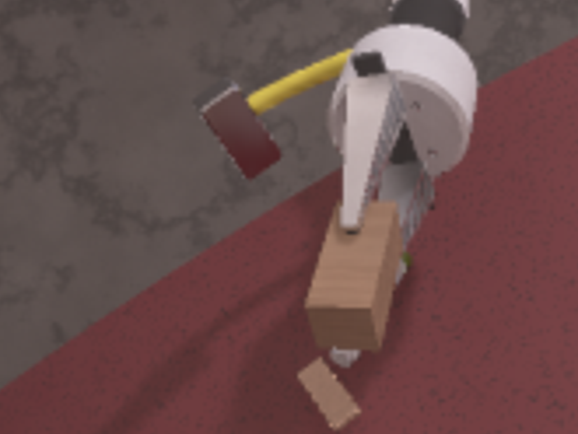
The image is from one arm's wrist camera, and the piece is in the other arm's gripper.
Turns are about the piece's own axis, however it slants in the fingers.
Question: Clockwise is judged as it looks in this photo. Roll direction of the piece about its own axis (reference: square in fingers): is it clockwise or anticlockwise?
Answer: Clockwise
